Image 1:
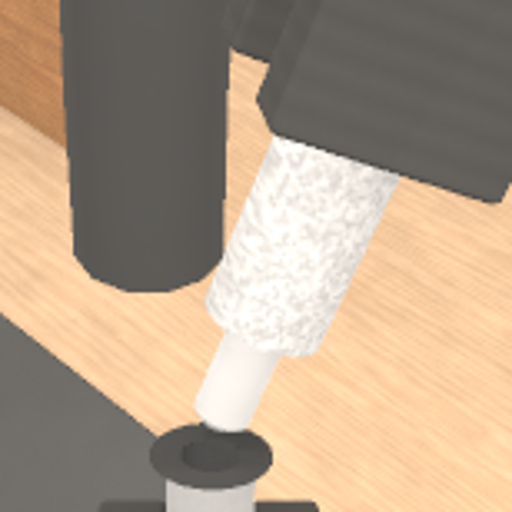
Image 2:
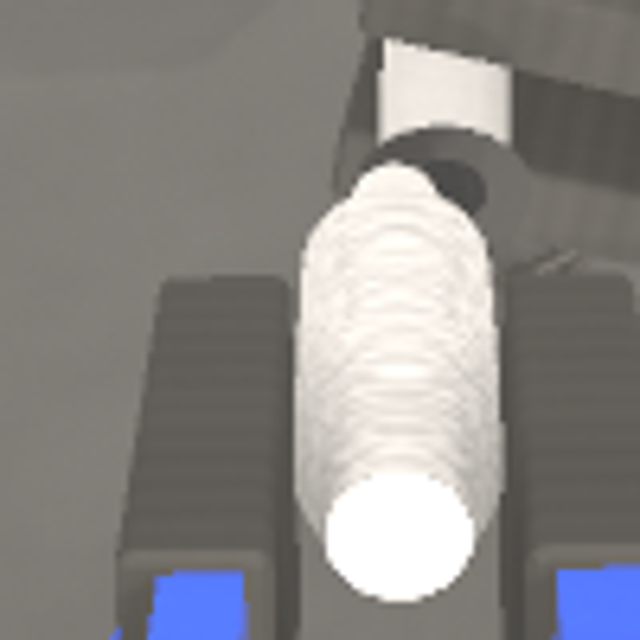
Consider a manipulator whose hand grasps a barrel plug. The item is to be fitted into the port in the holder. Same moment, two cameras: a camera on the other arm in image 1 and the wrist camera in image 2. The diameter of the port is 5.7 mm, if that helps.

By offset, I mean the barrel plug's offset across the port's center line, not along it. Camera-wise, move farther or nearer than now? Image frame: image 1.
Nearer
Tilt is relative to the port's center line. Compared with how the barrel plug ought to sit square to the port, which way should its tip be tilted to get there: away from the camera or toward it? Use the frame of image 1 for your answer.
Away from the camera
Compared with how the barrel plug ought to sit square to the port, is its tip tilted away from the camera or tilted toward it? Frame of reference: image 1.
Toward it
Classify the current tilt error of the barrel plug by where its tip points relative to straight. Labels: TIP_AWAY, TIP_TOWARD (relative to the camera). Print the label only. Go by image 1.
TIP_TOWARD
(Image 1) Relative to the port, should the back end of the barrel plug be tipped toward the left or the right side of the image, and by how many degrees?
Toward the left side, 20.1 degrees
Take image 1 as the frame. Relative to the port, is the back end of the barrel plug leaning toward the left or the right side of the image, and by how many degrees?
Toward the right side, 20.1 degrees
